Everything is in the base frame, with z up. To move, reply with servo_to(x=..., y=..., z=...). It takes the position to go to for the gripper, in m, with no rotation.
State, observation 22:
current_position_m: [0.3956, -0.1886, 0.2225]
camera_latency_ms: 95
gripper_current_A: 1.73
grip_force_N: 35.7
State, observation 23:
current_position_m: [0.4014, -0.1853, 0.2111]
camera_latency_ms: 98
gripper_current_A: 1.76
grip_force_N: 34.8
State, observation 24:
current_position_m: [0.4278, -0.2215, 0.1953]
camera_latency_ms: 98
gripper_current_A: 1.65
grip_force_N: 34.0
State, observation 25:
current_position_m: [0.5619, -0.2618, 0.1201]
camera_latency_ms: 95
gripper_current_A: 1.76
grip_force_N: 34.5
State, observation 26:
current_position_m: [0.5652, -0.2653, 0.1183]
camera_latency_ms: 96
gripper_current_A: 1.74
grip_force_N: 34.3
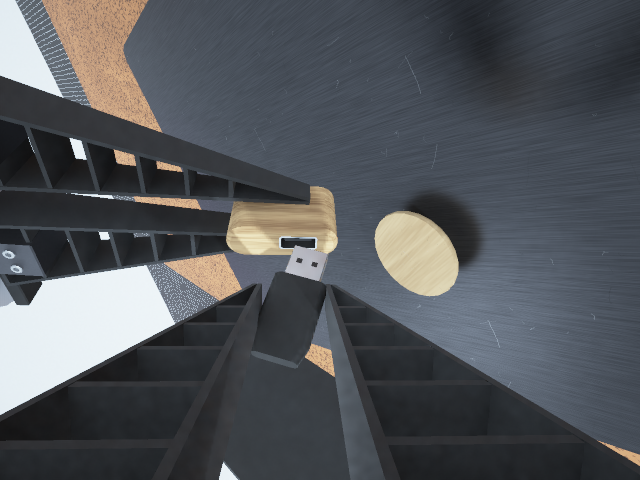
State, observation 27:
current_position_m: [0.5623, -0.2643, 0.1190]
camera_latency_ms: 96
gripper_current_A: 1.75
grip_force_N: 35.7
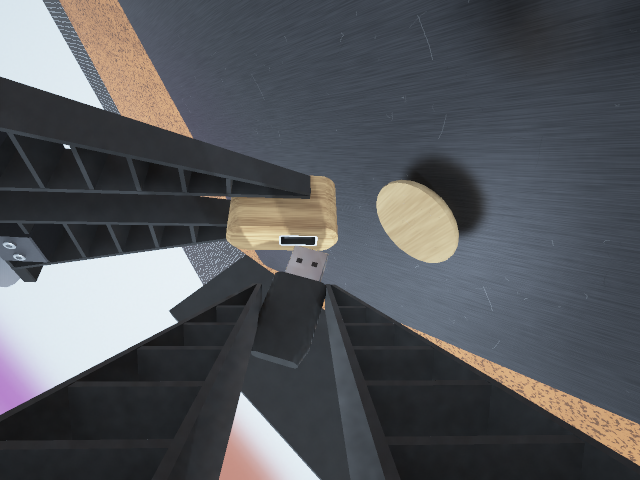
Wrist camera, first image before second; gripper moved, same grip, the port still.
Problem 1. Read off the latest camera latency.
96 ms
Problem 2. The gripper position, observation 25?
[0.5619, -0.2618, 0.1201]
